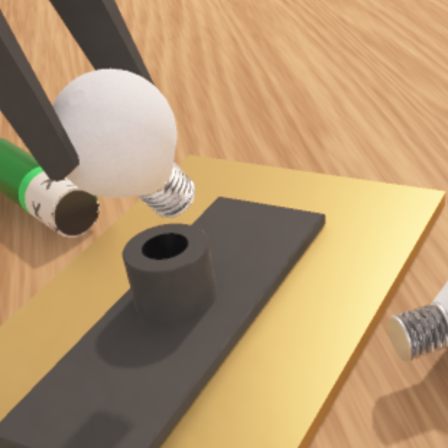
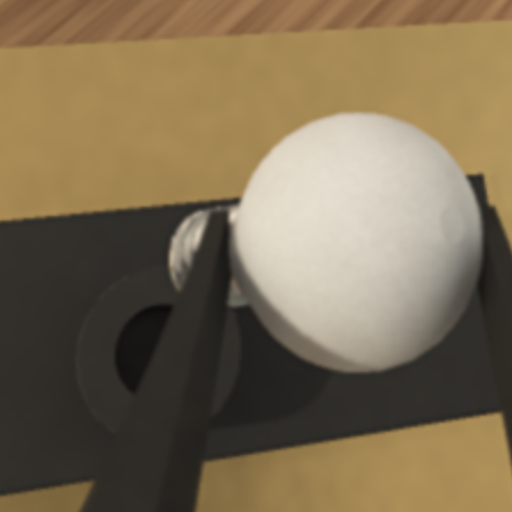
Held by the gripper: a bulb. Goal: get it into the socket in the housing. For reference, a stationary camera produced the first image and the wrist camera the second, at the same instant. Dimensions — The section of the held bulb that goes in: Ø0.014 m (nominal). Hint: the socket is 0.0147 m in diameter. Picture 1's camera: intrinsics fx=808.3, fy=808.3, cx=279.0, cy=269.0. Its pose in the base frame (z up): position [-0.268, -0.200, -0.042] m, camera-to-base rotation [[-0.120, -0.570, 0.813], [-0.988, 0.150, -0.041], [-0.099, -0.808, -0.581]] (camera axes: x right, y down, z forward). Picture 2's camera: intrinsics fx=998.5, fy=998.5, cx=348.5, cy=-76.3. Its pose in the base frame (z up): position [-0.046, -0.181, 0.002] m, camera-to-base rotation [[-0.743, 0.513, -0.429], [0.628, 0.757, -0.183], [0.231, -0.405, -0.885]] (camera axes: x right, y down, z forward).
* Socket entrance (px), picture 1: (165, 246)
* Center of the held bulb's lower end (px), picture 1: (174, 197)
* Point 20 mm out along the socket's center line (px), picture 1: (152, 190)
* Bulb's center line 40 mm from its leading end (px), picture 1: (95, 116)
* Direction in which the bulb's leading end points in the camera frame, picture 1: [0.36, 0.41, 0.84]
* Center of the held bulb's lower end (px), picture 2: (205, 258)
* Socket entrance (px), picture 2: (160, 352)
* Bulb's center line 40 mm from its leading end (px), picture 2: (403, 231)
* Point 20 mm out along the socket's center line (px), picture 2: (169, 348)
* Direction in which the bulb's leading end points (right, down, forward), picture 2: [-0.70, 0.30, 0.64]
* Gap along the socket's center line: 22.7 mm
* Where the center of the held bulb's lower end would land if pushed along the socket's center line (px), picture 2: (191, 273)
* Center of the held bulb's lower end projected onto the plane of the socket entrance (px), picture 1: (187, 263)
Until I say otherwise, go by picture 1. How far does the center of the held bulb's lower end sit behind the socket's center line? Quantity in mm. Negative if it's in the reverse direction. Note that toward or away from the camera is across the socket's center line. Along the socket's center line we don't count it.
-11.7
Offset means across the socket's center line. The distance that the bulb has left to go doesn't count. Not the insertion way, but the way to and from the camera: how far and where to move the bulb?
11.7 mm farther from the camera
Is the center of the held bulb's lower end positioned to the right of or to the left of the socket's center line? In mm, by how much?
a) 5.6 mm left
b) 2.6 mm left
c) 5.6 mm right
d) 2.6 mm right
c
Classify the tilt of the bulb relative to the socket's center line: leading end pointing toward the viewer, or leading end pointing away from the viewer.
Away
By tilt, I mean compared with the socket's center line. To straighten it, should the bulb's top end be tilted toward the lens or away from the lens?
Away from the lens, 23 degrees.
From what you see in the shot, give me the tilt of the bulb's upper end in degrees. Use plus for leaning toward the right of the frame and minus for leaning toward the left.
-22°
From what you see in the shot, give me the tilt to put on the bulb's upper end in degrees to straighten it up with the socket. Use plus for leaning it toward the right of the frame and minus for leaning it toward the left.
22°
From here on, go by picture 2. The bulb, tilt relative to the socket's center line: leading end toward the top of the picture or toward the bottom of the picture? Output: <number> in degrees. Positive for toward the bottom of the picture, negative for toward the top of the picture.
0
